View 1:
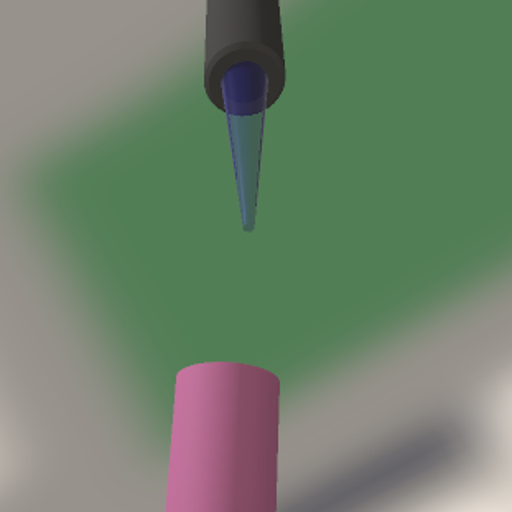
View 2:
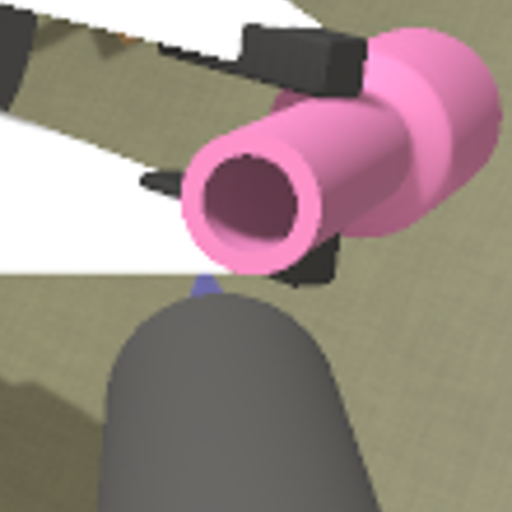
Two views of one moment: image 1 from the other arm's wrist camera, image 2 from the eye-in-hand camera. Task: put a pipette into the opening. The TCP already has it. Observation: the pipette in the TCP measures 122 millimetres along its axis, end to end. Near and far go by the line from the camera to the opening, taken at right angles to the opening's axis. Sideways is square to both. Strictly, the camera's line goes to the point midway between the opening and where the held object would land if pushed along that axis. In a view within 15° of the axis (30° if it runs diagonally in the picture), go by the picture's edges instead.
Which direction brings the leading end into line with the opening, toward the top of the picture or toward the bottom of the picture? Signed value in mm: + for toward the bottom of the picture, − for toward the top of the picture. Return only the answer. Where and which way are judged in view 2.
-4.5

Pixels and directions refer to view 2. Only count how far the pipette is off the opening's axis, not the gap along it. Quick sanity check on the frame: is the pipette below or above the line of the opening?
Below

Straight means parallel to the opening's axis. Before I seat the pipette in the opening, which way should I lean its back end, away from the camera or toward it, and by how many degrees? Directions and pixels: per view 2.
Away from the camera, by 15.7 degrees.
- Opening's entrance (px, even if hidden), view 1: (227, 381)
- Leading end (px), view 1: (248, 227)
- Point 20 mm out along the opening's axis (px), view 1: (234, 265)
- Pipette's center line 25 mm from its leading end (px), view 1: (246, 142)
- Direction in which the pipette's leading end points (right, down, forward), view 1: [-0.07, 0.76, -0.64]
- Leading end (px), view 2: (205, 281)
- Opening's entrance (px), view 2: (249, 203)
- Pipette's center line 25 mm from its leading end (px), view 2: (212, 340)
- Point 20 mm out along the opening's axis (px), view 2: (194, 233)
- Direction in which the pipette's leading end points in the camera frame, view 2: [0.08, -0.06, 0.99]
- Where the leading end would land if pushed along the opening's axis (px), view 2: (286, 231)
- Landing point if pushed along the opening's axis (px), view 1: (240, 391)
